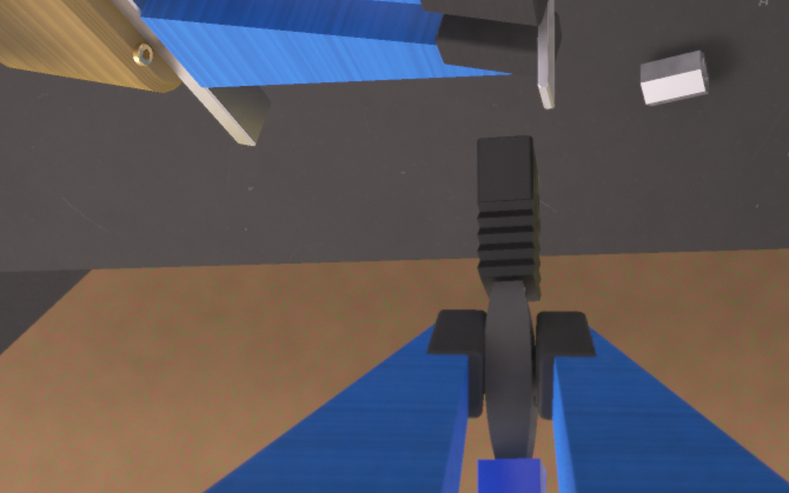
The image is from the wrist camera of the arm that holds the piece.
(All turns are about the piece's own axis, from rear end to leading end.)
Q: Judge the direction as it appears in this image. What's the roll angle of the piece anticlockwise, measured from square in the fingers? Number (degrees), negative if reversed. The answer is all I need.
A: +6
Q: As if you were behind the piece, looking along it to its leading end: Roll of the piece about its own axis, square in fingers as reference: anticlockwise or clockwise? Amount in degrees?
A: Anticlockwise, 6 deg
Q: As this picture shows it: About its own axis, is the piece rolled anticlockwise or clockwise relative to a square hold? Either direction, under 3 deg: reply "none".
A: Anticlockwise
